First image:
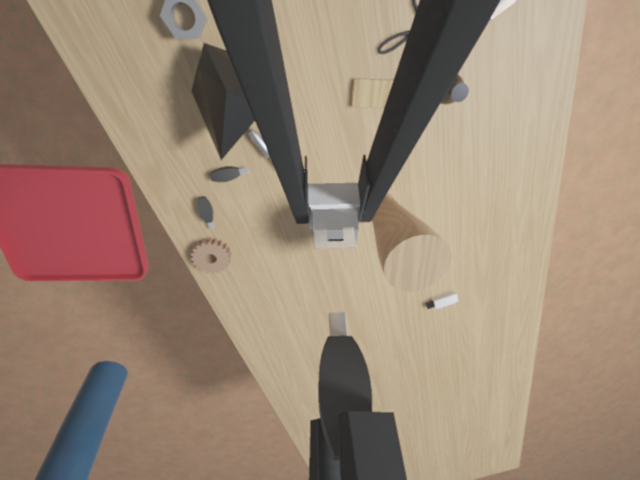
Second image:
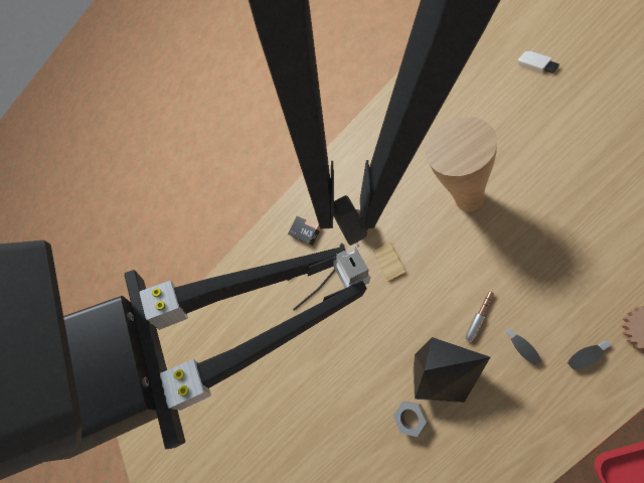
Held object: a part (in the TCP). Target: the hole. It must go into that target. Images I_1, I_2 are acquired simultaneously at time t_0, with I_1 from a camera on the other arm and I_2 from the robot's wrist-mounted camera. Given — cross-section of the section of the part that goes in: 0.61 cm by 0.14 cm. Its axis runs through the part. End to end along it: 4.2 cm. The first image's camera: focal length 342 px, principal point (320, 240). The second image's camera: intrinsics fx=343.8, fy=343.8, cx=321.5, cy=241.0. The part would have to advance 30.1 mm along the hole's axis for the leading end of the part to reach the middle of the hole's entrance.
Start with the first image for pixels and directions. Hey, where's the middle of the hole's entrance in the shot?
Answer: (335, 240)

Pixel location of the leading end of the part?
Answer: (337, 313)

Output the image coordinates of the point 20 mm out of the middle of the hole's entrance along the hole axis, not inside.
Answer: (339, 286)

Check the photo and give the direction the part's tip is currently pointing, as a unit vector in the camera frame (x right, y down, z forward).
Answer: [-0.04, -0.71, 0.70]

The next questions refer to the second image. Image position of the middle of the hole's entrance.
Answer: (352, 261)

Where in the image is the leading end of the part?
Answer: (356, 242)

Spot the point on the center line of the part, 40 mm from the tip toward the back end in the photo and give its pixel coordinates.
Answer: (344, 208)

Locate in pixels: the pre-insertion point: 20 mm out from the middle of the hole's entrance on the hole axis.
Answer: (353, 248)

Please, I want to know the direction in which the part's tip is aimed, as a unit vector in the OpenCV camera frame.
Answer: [0.21, 0.34, 0.92]

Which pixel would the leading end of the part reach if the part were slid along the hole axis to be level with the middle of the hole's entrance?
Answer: (353, 263)

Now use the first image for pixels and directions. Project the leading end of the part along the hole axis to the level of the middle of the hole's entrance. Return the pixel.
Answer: (332, 240)

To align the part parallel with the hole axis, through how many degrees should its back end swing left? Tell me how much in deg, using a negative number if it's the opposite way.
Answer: +1

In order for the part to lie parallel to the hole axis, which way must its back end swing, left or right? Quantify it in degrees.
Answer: Left, 1°

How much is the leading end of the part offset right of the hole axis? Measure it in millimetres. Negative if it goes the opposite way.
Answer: -1.4

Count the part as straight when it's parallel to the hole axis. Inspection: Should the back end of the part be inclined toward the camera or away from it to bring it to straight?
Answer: The back end should be inclined 10° away from the camera.

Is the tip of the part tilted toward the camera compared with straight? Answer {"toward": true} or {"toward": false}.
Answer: {"toward": false}

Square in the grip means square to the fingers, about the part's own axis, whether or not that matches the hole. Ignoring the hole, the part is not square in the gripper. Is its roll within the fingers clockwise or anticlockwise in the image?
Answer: Anticlockwise

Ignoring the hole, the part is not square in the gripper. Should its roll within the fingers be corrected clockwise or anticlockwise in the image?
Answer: Clockwise

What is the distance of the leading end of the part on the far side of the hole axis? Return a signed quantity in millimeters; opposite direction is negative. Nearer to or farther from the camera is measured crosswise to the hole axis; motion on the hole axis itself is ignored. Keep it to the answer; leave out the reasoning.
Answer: +0.1

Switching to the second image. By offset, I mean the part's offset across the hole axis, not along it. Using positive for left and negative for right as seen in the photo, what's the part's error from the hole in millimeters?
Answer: -0.9 mm
